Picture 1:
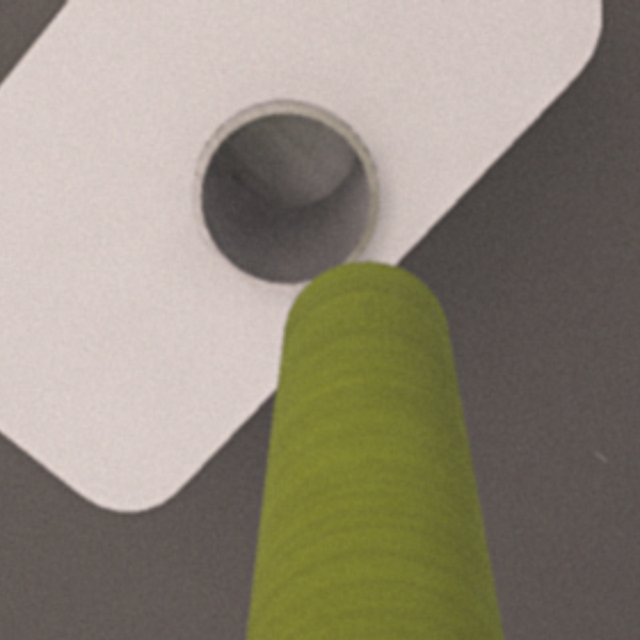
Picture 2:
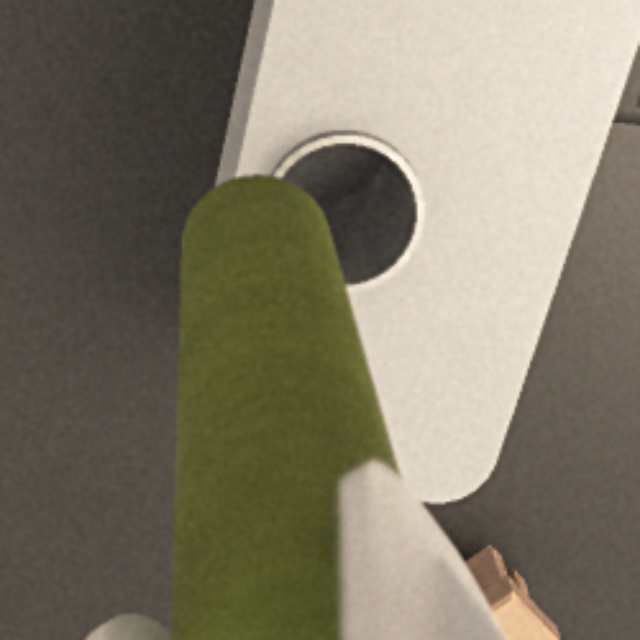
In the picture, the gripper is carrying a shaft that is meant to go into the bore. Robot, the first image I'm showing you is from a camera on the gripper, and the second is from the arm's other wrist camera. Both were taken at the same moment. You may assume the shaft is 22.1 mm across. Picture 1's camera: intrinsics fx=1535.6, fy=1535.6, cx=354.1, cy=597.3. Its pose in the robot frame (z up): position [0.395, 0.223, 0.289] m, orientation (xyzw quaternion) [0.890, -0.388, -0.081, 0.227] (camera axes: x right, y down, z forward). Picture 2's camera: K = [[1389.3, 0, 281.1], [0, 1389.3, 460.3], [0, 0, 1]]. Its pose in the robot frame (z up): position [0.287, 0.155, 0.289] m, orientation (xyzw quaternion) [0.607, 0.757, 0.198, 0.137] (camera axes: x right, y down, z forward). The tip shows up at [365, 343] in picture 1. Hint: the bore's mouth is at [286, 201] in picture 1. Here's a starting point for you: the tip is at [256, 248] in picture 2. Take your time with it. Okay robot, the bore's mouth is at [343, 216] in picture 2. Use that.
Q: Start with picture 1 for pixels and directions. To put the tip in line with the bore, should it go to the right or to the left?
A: left

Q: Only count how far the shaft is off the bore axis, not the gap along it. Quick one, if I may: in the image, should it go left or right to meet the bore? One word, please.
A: left

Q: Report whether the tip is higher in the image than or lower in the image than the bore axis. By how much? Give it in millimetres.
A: 12 mm lower

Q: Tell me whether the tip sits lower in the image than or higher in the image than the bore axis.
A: lower

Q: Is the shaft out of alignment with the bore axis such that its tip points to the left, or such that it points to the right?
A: right

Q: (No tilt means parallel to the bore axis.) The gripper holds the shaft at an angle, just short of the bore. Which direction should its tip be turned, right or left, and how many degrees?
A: Left, 1.7 degrees
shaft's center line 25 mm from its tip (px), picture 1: [367, 411]
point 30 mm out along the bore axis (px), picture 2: [358, 278]
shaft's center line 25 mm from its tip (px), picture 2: [264, 308]
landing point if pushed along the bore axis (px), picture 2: [253, 189]
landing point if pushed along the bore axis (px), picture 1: [358, 279]

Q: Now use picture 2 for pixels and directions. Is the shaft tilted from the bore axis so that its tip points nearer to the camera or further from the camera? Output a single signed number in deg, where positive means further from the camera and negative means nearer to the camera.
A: 0.7

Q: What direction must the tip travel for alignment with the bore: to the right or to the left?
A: right
